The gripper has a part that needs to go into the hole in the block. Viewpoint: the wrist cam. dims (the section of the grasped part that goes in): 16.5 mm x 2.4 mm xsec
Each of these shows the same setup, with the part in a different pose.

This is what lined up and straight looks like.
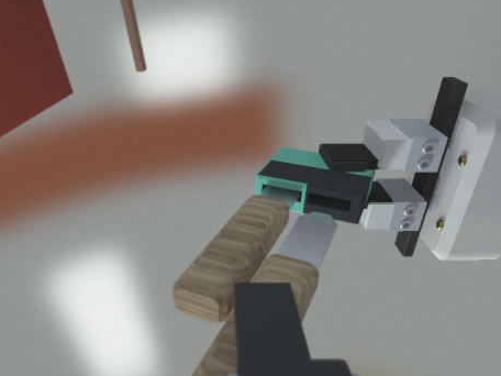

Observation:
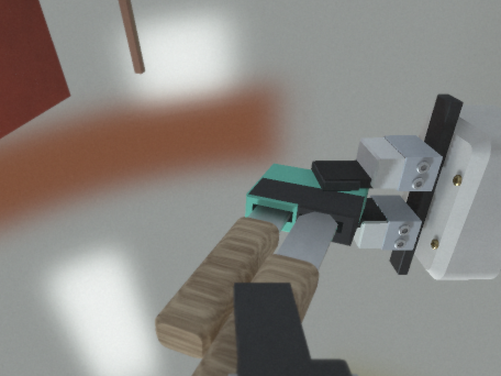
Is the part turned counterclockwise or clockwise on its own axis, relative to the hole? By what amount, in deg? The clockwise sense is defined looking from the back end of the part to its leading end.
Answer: 0.0°
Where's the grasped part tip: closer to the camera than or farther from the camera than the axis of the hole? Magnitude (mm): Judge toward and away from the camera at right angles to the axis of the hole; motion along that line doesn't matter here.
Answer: closer, 5 mm
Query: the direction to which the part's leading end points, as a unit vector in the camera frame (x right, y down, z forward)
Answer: [0.42, -0.52, 0.74]
